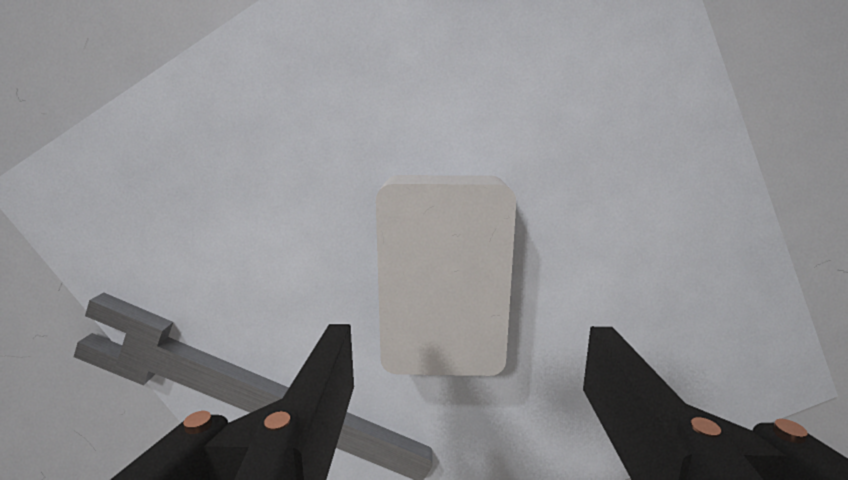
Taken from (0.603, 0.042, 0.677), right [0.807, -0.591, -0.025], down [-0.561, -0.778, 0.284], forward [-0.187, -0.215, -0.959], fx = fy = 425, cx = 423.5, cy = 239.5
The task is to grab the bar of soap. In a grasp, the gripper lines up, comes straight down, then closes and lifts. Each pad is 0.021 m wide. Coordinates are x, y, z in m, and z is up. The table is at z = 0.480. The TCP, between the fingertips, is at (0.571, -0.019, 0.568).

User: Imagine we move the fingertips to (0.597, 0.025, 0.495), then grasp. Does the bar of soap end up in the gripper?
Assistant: No

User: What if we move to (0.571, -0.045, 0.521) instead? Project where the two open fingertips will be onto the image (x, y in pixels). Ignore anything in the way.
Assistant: (412, 340) and (578, 341)

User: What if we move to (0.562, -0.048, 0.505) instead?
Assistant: (402, 338) and (553, 340)

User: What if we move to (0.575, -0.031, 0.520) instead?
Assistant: (399, 308) and (568, 309)

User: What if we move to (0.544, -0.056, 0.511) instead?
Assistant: (379, 378) and (531, 379)

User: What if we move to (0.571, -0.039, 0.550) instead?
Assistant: (398, 370) and (598, 372)

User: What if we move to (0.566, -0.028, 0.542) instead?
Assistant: (369, 343) and (560, 345)

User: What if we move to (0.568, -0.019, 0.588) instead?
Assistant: (327, 406) and (602, 410)

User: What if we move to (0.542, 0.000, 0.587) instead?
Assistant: (201, 401) and (469, 405)
